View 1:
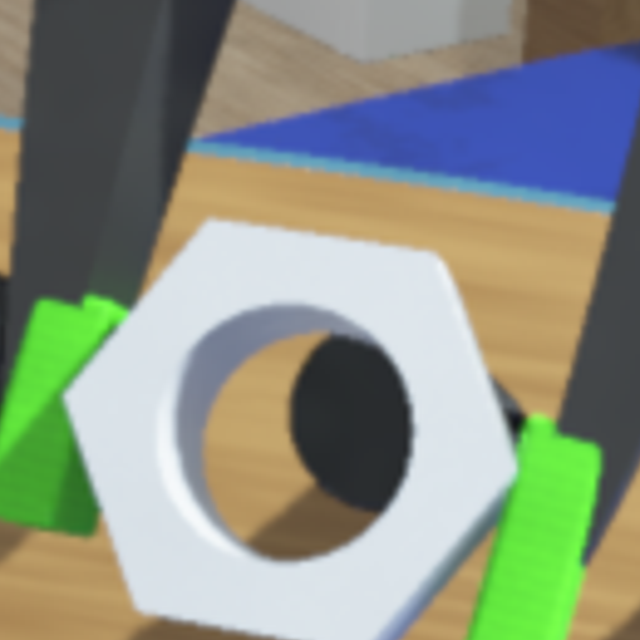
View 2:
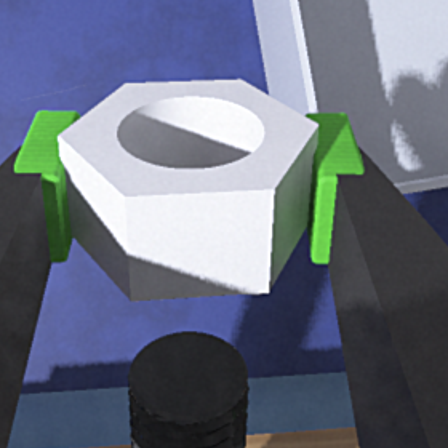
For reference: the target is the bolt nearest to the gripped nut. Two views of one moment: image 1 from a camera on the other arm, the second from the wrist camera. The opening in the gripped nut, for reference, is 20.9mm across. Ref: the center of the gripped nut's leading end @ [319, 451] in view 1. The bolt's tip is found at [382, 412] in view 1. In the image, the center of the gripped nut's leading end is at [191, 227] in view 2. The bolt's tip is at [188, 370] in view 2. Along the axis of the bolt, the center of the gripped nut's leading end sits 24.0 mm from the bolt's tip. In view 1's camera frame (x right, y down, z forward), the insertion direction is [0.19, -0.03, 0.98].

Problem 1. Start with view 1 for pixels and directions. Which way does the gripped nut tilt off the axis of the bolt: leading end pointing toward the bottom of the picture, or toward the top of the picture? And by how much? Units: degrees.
2° down
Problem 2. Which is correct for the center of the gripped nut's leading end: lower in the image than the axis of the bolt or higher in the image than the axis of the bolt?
Lower
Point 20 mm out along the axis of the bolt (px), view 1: [348, 396]
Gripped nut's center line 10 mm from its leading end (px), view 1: [299, 440]
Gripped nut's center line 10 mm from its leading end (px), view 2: [191, 171]
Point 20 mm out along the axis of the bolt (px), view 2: [188, 270]
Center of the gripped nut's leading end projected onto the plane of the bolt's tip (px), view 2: [191, 346]
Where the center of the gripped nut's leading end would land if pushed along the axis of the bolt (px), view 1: [364, 464]
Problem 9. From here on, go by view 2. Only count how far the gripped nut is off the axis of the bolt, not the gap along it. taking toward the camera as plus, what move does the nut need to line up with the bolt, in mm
+5.4 mm
